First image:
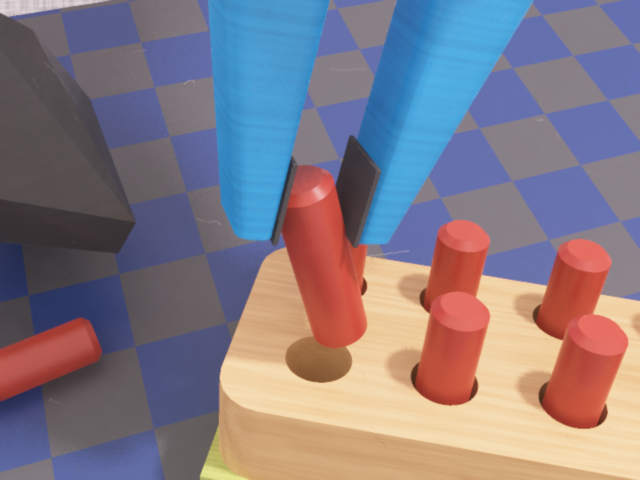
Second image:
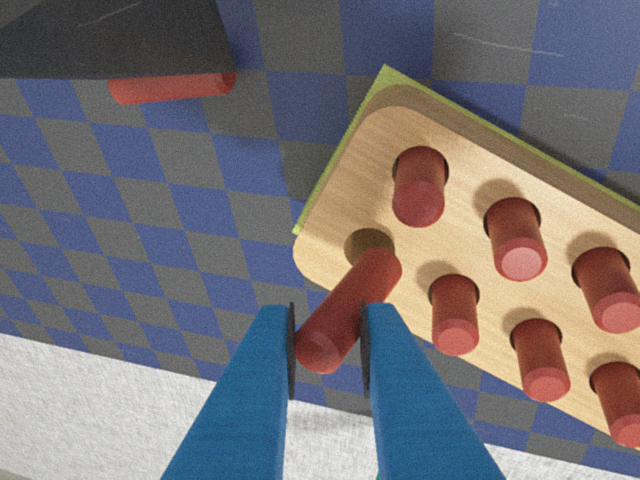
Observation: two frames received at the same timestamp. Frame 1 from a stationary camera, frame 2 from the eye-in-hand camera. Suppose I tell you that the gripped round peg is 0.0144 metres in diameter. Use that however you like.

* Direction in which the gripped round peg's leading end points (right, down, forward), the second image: [0.46, -0.45, 0.76]
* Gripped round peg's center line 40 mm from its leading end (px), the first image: (308, 213)
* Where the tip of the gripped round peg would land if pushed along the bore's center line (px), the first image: (338, 354)
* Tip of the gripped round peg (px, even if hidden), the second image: (383, 263)
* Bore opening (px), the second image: (369, 250)
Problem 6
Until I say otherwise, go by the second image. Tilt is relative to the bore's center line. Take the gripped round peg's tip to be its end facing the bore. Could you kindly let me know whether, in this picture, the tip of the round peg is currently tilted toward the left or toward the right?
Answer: The tip is tilted toward the right.
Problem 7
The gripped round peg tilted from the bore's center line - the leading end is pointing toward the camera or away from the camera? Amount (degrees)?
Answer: Toward, 2.9 degrees
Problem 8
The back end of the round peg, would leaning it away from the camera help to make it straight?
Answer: No
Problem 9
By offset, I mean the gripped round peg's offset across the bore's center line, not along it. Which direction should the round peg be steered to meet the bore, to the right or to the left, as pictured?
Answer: It should be steered to the left.
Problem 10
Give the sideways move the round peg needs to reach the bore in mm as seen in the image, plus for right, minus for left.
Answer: -5.4 mm
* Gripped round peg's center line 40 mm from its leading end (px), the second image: (328, 335)
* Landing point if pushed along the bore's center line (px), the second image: (385, 251)
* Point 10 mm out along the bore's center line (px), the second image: (366, 266)
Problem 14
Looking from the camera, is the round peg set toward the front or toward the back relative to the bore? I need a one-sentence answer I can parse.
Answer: It is set toward the front.
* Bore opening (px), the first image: (318, 358)
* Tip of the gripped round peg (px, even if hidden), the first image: (341, 331)
